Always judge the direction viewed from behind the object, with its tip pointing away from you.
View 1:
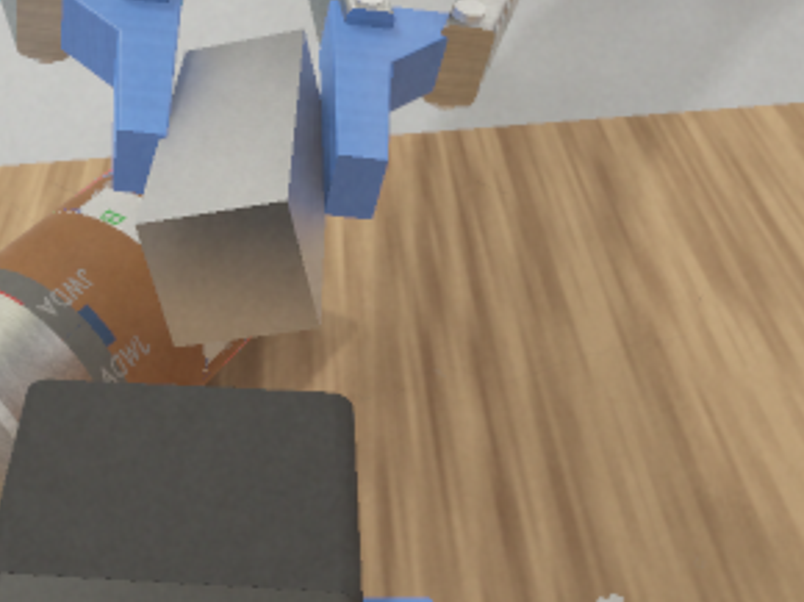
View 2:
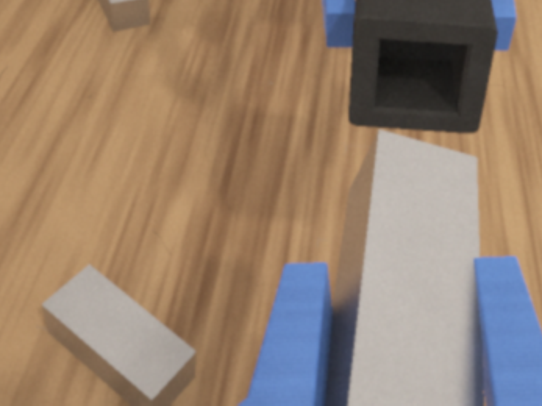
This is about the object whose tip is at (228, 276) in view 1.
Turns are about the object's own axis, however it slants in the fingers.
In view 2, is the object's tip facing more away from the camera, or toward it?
Away

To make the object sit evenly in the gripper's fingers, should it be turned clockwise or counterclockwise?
Counterclockwise

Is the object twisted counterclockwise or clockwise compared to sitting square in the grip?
Clockwise
